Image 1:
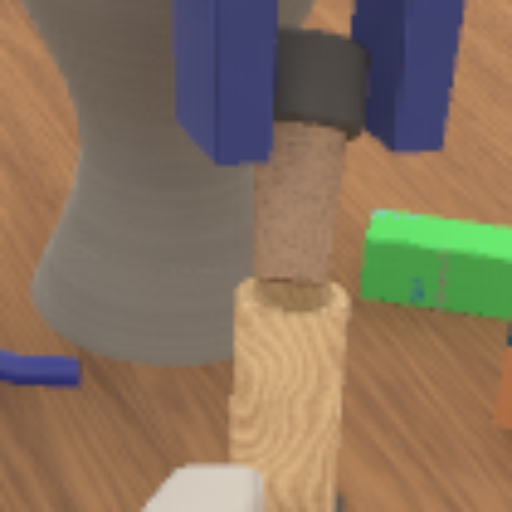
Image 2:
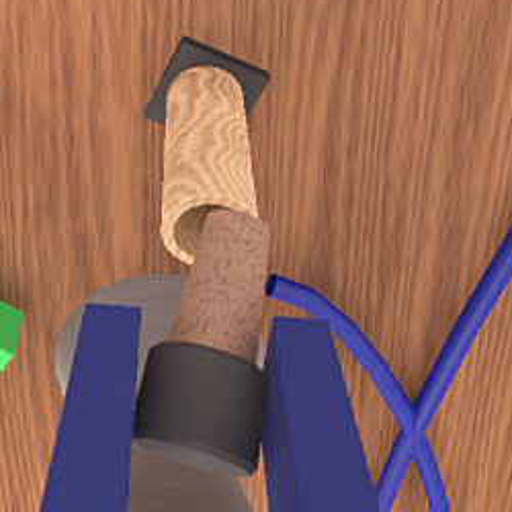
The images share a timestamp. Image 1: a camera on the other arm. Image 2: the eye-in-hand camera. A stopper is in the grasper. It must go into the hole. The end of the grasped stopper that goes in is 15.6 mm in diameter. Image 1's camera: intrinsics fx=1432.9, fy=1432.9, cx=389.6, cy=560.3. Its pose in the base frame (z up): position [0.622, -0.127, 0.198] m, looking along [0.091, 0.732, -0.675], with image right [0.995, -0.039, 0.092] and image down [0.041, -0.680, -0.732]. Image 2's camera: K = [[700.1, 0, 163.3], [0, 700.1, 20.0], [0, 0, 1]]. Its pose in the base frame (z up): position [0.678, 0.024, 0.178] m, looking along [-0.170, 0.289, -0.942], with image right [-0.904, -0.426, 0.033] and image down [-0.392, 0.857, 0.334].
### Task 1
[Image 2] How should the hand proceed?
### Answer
Tilt the stopper's rear end 15.1° right and 23.1° toward the camera, pivoting on its leading end. Shift the stopper 5.8 mm left and 8.6 mm away from the camera. Then push it straight in.

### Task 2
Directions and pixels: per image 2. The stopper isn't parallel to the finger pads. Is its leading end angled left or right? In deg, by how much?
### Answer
Right, 11.7°
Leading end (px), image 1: (289, 281)
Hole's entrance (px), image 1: (292, 293)
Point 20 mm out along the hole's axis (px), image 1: (297, 189)
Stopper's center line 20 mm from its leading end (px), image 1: (298, 166)
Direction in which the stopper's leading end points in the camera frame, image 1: [-0.09, 0.99, 0.11]
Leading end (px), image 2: (238, 224)
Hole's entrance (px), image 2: (210, 232)
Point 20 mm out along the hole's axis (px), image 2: (213, 310)
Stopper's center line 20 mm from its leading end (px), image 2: (217, 327)
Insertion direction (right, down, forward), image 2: [0.03, -0.46, 0.89]
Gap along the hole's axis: 6.9 mm
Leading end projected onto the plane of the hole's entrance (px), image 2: (236, 200)
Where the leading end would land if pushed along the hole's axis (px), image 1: (288, 317)

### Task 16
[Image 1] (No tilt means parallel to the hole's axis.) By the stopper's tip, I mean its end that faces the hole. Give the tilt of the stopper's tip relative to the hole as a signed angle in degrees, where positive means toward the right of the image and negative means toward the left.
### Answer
-1.6°

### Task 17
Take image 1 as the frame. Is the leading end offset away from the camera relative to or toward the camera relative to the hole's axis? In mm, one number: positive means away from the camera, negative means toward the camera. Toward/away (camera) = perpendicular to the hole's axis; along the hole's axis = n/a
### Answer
-10.3

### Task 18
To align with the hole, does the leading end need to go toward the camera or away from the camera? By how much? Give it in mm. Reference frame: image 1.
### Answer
Away, 10.3 mm
